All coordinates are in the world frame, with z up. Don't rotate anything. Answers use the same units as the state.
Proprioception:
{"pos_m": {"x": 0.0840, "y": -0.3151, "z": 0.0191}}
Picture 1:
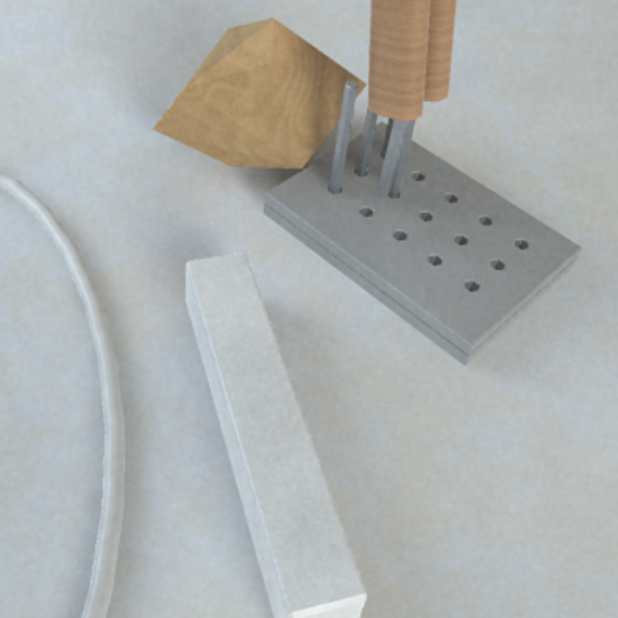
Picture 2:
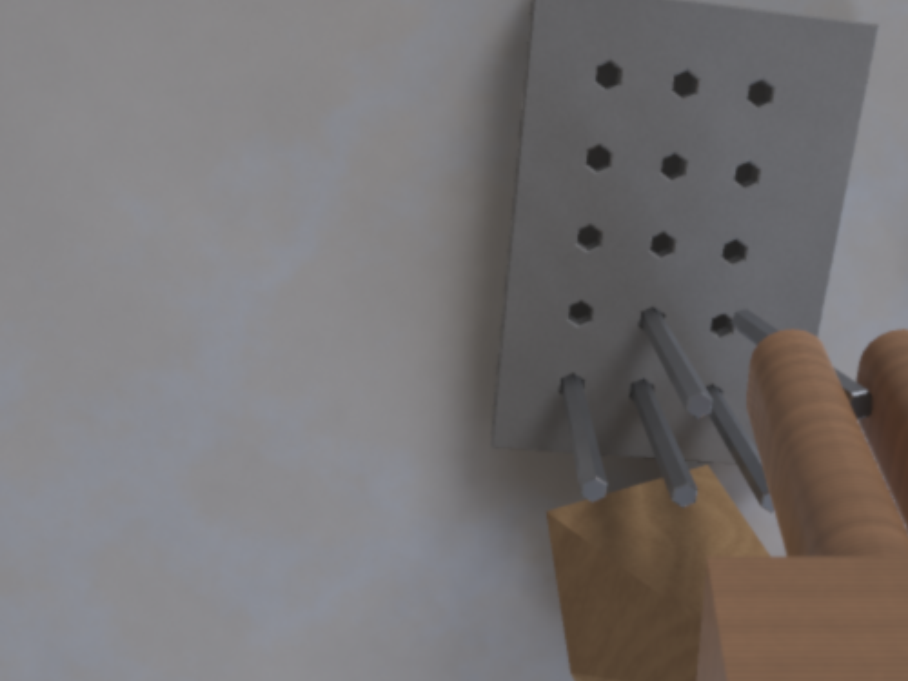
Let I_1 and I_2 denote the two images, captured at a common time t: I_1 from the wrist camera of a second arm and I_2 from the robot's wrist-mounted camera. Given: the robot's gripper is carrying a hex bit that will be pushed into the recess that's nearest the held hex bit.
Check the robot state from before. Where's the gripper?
{"x": 0.0840, "y": -0.3151, "z": 0.0191}
